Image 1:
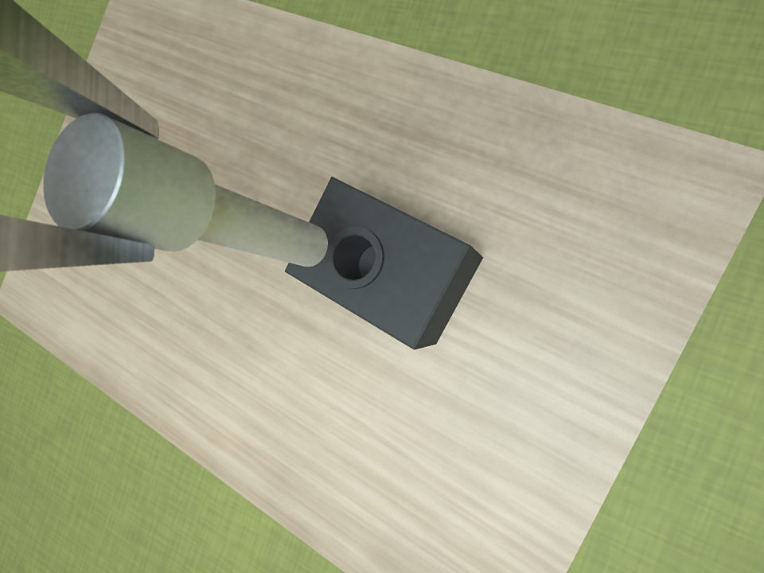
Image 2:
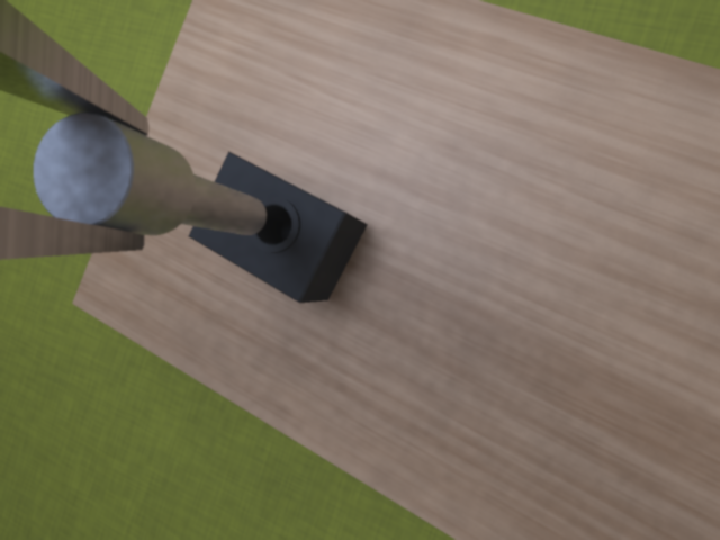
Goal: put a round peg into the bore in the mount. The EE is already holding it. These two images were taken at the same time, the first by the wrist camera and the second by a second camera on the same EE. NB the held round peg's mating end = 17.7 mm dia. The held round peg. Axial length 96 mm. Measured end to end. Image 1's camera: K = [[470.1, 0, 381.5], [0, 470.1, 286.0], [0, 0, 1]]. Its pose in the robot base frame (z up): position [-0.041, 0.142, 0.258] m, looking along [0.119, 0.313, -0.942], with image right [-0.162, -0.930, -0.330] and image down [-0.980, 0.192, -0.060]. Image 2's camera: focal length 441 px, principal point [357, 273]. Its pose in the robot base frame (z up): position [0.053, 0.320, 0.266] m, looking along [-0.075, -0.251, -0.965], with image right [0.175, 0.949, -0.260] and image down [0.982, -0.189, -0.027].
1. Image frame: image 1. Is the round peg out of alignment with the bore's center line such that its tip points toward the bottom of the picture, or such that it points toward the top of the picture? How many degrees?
Down, 1°
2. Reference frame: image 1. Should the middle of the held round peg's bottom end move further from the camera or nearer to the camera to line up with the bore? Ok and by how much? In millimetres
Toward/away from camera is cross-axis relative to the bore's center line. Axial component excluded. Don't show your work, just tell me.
Nearer, 4.9 mm
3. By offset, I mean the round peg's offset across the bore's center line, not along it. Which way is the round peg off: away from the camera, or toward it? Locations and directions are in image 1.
away
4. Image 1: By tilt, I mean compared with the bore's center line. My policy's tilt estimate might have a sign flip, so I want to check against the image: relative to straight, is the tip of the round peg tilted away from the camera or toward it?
The tip is tilted toward the camera.
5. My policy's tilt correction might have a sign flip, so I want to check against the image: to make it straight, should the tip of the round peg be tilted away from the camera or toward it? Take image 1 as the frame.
The tip should be tilted away from the camera.
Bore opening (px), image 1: [352, 257]
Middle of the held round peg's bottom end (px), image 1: [309, 245]
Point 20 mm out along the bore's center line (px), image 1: [335, 251]
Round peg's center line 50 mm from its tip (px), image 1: [222, 217]
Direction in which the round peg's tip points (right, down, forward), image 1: [0.41, 0.10, 0.91]
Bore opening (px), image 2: [272, 224]
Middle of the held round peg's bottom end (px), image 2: [247, 215]
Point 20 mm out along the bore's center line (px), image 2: [254, 219]
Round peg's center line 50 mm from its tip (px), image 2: [186, 198]
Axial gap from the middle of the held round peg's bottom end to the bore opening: 35.0 mm
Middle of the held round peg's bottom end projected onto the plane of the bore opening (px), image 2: [280, 225]
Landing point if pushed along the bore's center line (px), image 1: [343, 255]
